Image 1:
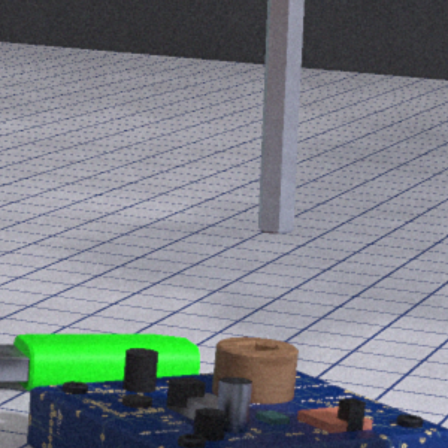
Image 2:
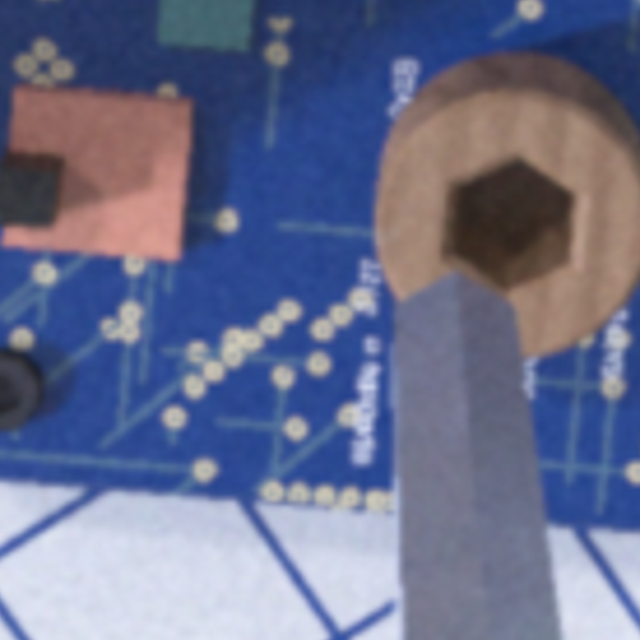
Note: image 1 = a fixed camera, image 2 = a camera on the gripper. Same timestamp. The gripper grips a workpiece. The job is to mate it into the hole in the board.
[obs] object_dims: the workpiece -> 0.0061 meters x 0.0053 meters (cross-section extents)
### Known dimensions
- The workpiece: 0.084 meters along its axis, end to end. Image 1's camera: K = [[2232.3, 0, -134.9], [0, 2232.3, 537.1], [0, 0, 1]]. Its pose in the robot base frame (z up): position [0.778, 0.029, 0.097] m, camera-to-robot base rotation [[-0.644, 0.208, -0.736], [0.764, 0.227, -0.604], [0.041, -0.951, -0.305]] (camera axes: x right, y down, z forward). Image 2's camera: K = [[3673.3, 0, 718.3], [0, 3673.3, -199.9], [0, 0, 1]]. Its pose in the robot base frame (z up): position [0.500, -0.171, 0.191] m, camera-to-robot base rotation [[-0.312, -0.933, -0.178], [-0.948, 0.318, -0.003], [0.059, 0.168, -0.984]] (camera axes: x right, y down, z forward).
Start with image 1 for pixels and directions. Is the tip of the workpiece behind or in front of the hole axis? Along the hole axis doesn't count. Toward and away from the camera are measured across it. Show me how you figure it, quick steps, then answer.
Image 1: leading end at (275, 231), hole at (257, 345)
Image 2: leading end at (453, 336), hole at (514, 227)
Let g be the gap along the axis, d the offset away from image 1's camera, and s the offset to the right in image 1
s ≈ 1.2 mm
In image 1 it looks 18.9 mm out along the axis: 0.98 g + 0.21 d = 18.9
In image 2 it looks -2.8 mm across the axis (right is positive): 0.74 d - 0.68 s = -2.8
Solving: g = 19.9 mm, d = -2.7 mm
Answer: in front
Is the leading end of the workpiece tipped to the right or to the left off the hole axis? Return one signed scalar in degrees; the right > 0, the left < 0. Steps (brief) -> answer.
Leading end at (275, 231)
30 mm back along its center line: (283, 45)
If it were straight, that would be at (293, 46)
The difference has a component of 9.7 px to the left
At about 6.31 px/mm, that's 9.7 / 6.31 = 1.5 mm
Its rear end leans asin(1.5 / 30) = 3° that way, so its leading end points to the right
Answer: 3
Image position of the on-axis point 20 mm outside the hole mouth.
(268, 227)
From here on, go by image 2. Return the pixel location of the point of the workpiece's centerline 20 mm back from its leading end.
(464, 477)
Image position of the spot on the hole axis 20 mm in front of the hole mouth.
(516, 355)
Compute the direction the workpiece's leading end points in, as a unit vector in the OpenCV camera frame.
[-0.09, -0.13, 0.99]
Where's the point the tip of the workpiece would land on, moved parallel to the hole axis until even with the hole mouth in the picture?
(458, 210)
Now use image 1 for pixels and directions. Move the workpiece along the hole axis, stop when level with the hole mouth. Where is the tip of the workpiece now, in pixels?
(263, 349)
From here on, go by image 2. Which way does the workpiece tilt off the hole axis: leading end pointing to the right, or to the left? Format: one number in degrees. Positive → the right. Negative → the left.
-2
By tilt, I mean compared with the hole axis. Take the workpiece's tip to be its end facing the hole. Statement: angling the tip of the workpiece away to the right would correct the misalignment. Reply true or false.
true
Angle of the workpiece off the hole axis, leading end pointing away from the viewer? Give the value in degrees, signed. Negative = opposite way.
2
